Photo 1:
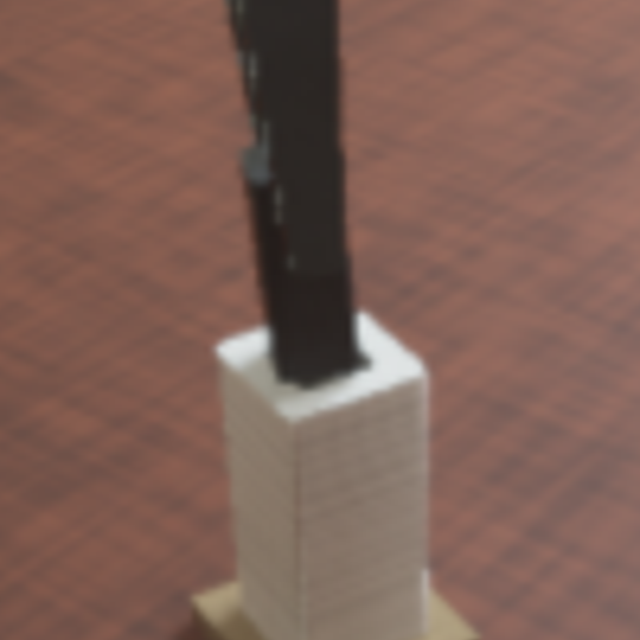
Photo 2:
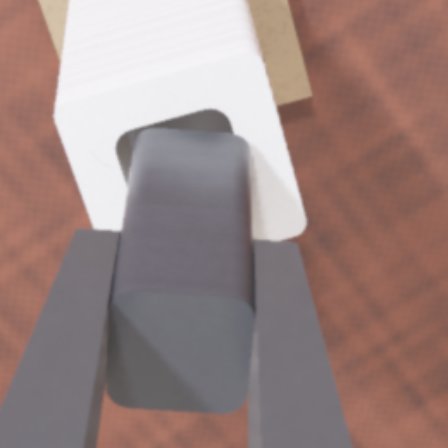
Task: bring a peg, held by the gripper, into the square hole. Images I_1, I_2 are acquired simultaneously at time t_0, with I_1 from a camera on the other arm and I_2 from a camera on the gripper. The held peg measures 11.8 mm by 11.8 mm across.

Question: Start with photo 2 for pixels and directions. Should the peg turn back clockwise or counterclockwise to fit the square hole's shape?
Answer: counterclockwise
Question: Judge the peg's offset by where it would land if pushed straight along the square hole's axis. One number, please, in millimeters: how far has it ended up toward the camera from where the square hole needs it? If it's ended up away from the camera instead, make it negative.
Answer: -1 mm
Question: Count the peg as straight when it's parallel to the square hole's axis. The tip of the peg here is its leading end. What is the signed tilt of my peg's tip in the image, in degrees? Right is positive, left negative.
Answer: 4°
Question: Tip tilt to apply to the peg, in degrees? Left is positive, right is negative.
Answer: +4°
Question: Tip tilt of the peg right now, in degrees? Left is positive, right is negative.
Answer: -4°
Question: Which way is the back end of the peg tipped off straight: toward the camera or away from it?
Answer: The back end is tipped away from the camera.
